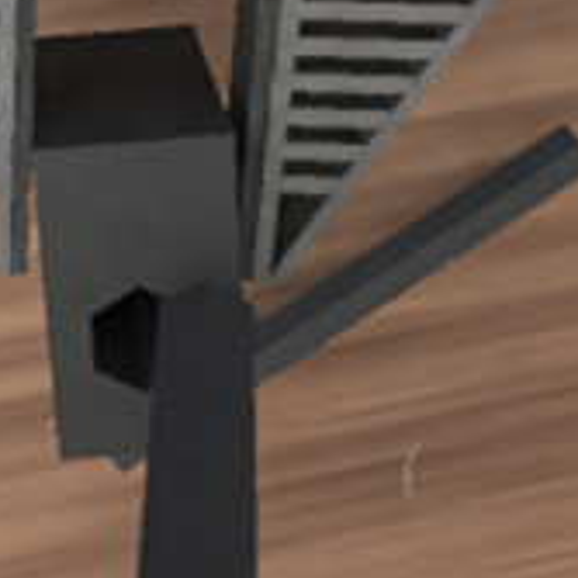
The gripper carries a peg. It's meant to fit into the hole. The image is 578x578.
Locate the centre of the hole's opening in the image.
[142, 340]
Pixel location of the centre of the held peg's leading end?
[206, 323]
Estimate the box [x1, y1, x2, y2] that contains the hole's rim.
[89, 288, 195, 390]
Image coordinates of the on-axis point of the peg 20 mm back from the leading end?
[201, 457]
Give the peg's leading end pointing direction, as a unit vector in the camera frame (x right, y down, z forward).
[0.10, -0.46, 0.88]
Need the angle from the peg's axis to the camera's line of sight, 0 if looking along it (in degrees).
30.4
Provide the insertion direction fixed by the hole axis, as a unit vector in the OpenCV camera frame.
[0.00, -0.35, 0.94]
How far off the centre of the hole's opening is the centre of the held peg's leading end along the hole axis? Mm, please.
1 mm
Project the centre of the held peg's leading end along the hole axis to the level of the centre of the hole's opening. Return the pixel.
[204, 316]
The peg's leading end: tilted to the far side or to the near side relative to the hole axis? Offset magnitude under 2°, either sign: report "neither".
near side
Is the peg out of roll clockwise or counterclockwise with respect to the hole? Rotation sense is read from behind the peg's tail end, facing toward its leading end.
clockwise
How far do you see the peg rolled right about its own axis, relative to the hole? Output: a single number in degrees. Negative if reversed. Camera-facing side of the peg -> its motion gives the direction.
3.8
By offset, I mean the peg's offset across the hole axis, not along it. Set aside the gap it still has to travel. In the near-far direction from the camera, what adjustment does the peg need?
Move it farther from the camera.
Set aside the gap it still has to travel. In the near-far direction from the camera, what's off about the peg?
It's too near the camera.
